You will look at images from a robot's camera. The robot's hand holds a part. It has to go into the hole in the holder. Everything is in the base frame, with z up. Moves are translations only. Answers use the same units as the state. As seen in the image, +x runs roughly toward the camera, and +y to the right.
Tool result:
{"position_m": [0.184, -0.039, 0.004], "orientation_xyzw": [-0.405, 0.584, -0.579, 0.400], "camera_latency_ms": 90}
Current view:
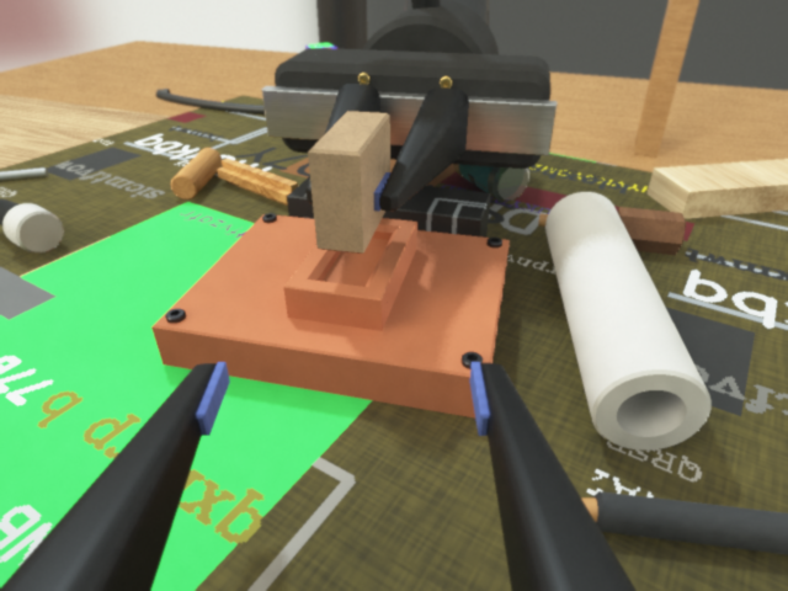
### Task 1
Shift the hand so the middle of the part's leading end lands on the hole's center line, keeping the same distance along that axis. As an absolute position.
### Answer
[0.180, -0.039, 0.004]

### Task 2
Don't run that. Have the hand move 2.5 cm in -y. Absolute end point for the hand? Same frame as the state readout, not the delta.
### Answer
[0.184, -0.064, 0.004]
